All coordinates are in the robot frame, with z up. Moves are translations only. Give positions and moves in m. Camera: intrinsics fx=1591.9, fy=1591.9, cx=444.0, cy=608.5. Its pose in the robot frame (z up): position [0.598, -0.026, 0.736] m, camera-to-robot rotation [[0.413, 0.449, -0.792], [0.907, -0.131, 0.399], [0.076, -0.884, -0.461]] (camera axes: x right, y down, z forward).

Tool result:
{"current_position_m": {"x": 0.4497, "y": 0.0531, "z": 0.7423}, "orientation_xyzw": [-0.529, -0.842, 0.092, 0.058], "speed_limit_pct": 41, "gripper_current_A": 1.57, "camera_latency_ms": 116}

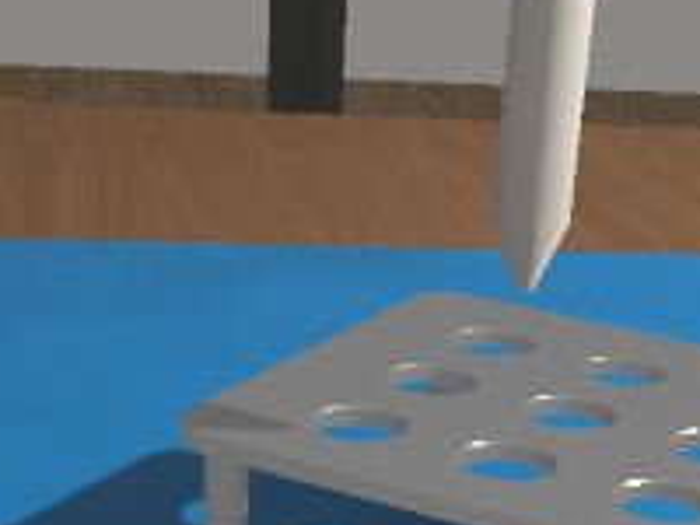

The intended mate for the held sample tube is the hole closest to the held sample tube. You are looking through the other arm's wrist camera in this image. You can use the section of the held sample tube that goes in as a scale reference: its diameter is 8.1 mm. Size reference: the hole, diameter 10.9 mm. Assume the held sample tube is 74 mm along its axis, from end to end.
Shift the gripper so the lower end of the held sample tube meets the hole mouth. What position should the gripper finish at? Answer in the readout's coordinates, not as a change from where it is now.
{"x": 0.4497, "y": 0.0531, "z": 0.7226}

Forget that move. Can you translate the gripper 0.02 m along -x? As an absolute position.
{"x": 0.4297, "y": 0.0531, "z": 0.7423}
